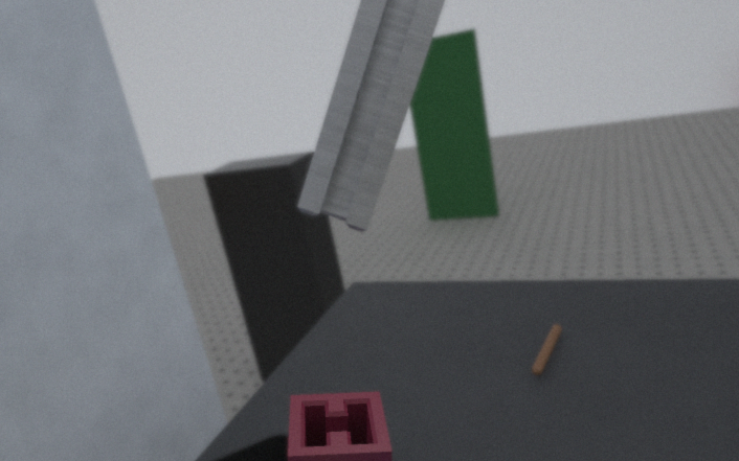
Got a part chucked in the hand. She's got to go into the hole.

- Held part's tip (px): [335, 216]
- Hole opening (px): [337, 421]
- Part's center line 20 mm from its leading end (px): [371, 102]
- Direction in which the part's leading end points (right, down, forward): [-0.30, 0.93, 0.22]
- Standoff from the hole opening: 38.2 mm
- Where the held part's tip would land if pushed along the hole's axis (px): [338, 408]
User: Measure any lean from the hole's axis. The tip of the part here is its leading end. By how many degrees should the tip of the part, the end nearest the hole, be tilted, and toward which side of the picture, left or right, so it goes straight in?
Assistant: 18° to the right
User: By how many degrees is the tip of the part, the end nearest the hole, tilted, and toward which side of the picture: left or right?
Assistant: 18° to the left
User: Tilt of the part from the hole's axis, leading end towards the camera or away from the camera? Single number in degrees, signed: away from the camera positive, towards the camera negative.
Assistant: -3
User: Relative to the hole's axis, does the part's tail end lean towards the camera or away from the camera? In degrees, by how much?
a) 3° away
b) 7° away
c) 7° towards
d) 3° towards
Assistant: a
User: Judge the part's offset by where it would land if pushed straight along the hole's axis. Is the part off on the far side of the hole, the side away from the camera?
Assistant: Yes
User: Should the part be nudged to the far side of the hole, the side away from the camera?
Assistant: No
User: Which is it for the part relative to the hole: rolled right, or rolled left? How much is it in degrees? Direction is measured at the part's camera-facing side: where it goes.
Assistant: 10° left
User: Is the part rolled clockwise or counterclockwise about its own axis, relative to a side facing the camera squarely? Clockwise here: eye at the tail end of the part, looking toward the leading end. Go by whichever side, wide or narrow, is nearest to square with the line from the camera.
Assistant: Clockwise
